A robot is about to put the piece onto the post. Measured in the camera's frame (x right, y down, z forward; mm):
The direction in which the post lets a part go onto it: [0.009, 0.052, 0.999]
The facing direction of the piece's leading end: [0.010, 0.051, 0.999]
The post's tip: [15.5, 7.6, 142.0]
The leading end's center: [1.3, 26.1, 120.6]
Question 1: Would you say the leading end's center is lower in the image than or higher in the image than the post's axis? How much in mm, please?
Lower, 19.5 mm
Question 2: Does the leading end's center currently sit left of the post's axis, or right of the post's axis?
Left
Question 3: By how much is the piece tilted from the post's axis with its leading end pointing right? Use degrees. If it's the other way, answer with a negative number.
0
